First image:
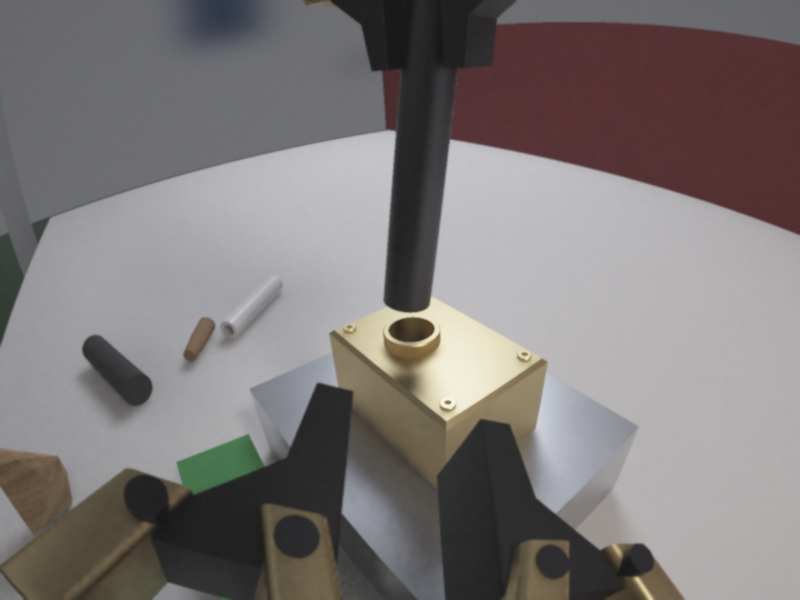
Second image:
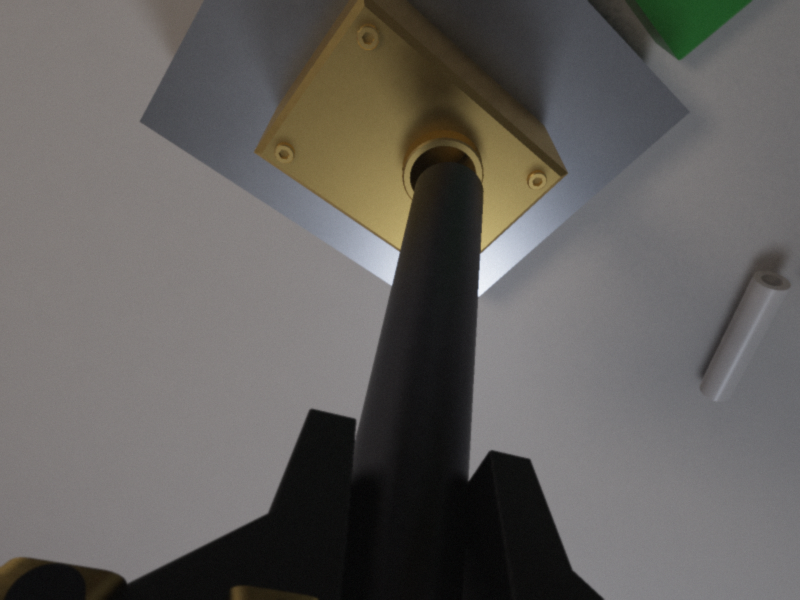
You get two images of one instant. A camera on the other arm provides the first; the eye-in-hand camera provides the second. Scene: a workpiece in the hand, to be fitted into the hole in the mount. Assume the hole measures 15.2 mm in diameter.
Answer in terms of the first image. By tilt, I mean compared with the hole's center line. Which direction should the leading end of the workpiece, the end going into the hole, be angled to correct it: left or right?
right
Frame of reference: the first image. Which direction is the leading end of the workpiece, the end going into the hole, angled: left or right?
left
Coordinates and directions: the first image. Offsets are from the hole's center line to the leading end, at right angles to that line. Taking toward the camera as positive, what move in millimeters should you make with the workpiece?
-2 mm
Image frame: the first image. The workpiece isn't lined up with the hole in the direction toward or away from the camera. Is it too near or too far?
Too near
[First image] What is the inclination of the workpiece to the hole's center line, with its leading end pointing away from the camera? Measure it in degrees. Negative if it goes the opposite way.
-1
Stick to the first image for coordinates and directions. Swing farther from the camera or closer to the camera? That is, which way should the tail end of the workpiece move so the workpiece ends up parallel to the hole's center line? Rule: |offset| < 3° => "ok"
ok
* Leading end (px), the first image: (406, 301)
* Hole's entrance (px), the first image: (411, 329)
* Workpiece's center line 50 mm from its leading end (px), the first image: (423, 134)
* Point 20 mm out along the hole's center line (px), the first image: (408, 273)
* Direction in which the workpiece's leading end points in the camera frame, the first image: [-0.08, 0.87, 0.48]
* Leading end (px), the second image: (448, 193)
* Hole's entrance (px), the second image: (443, 177)
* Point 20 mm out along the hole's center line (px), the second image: (447, 222)
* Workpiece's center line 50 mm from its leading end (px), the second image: (423, 371)
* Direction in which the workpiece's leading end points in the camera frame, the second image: [0.14, -0.65, 0.75]
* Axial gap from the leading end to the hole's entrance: 11 mm
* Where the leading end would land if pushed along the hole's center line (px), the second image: (446, 169)
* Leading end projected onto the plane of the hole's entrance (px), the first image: (408, 332)
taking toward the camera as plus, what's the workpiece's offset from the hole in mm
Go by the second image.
+2 mm
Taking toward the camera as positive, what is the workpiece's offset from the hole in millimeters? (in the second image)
2 mm
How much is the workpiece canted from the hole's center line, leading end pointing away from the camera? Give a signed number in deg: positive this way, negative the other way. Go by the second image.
-1
